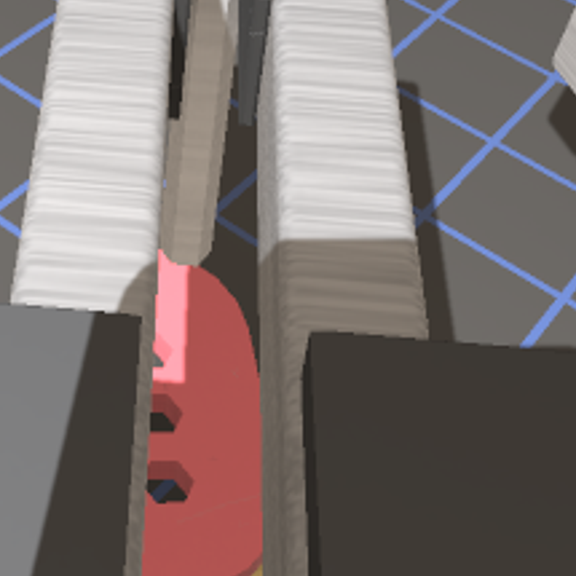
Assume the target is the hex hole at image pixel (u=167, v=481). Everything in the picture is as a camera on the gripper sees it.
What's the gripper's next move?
Swing the held Allen key's upper end 4.2 degrees right, pivoting on its lower end. Turn it 9.6 degrees counterclockwise, as seen from its upper end. Move the held Allen key 0.0038 m right and 0.0090 m toward the camera. Then push it straight in.
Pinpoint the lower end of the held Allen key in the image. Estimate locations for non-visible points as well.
(184, 250)
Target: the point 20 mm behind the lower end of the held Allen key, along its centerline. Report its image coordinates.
(199, 114)
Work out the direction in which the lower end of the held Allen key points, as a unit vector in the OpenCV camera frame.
[-0.04, 0.80, 0.60]
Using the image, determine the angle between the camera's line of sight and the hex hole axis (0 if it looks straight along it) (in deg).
36.1
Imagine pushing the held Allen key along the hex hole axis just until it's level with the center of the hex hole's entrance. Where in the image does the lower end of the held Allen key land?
(149, 413)
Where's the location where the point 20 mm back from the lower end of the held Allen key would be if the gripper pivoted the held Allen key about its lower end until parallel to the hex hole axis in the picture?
(213, 116)
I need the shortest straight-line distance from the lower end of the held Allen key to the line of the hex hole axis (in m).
0.0098
